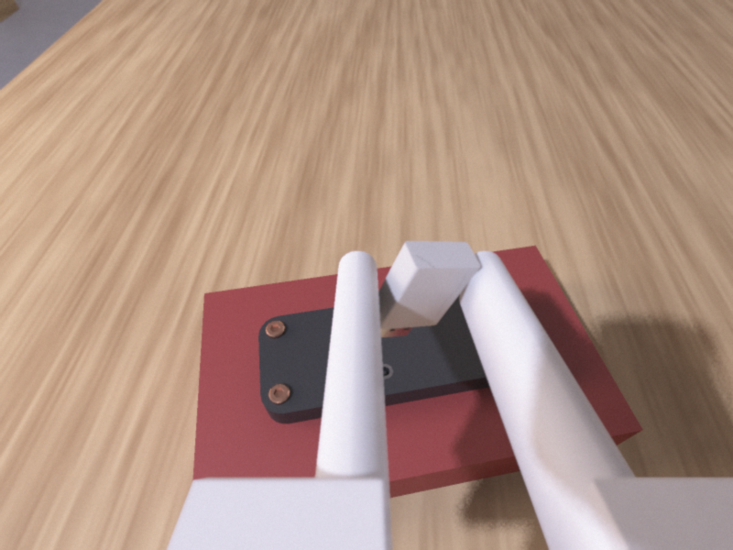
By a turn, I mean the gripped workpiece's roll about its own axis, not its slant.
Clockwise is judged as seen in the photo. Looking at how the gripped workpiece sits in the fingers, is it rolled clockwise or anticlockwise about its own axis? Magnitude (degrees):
17° anticlockwise
